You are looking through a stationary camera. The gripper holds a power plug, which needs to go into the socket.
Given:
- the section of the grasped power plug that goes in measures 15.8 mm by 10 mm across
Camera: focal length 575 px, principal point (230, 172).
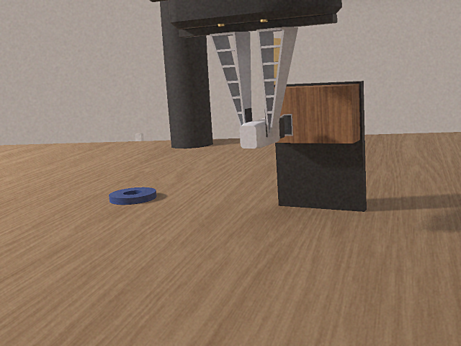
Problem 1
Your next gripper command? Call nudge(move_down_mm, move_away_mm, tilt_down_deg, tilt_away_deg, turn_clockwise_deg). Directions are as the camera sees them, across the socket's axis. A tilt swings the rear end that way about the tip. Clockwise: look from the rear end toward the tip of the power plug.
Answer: nudge(0.0, 0.0, 0, 0, 0)
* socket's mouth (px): (285, 124)
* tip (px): (279, 127)
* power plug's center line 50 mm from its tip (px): (250, 136)
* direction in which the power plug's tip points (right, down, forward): [0.49, -0.20, 0.85]
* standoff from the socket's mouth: 13.6 mm
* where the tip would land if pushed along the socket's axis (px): (285, 124)
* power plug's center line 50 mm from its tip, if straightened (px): (250, 136)
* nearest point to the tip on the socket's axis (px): (279, 127)
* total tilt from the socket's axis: 0°
